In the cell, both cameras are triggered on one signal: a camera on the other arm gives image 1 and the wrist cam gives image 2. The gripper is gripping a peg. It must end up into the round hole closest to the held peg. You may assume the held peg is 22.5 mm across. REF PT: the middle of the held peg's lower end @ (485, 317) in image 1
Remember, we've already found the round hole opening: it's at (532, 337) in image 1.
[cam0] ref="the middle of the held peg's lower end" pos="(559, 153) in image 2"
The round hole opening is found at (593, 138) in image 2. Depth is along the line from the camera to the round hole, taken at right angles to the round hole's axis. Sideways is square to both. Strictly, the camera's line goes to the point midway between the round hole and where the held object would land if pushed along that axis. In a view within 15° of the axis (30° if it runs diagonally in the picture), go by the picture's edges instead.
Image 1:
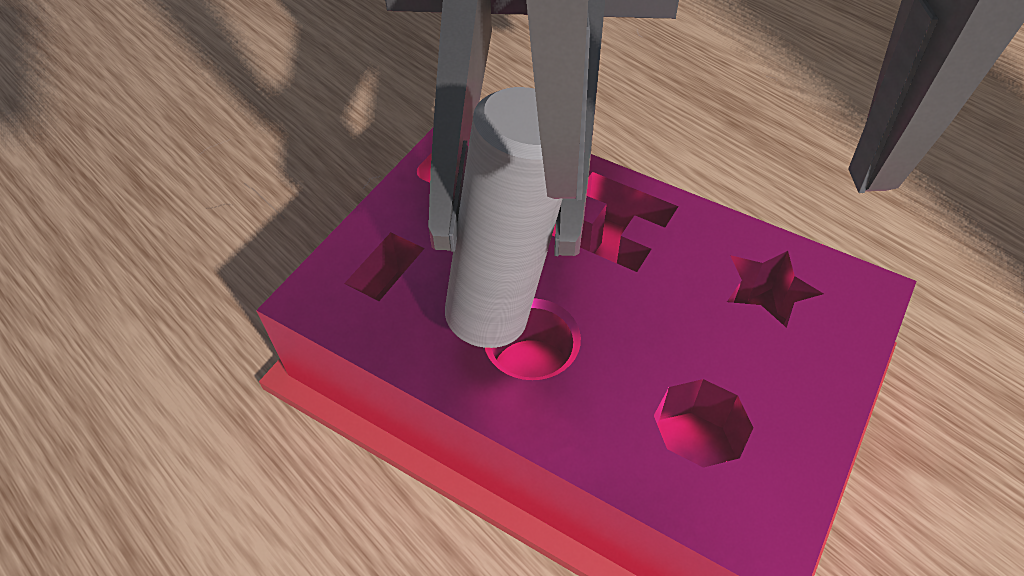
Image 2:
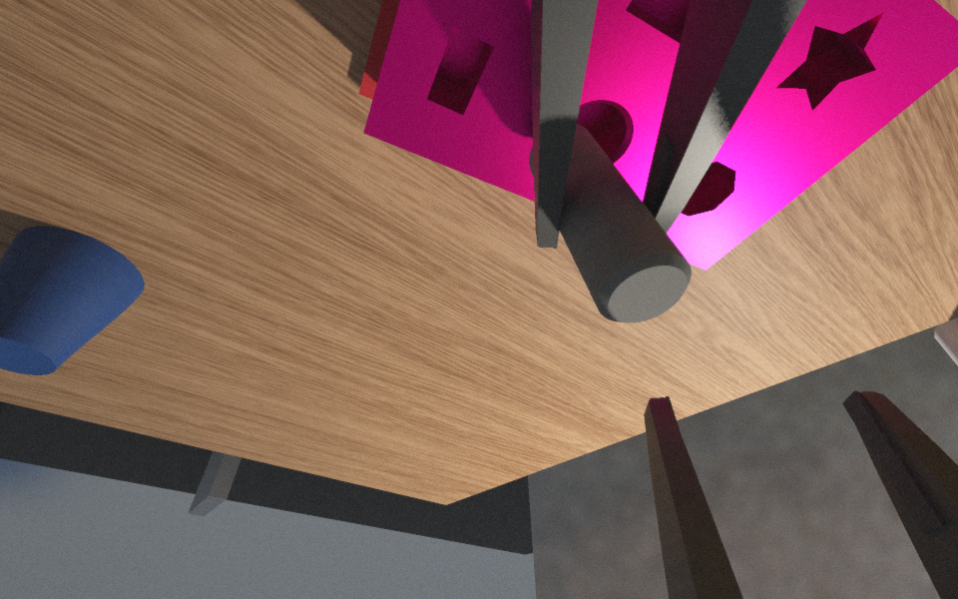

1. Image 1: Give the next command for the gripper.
Swing the peg's tail end 10° to the left and 3° nearer to the camera, pivoting on its tip. Move the peg 12.8 mm to the right and 1.3 mm nearer to the camera. Then push it straight in.
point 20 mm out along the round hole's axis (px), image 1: (532, 295)
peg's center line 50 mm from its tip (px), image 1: (514, 183)
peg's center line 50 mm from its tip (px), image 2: (615, 244)
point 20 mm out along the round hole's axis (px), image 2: (604, 171)
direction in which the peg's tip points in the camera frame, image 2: [-0.16, -0.71, 0.69]
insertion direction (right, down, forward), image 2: [0.00, -0.76, 0.65]
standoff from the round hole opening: 8.7 mm
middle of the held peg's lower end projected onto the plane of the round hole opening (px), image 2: (556, 139)
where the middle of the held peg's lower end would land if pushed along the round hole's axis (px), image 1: (486, 335)
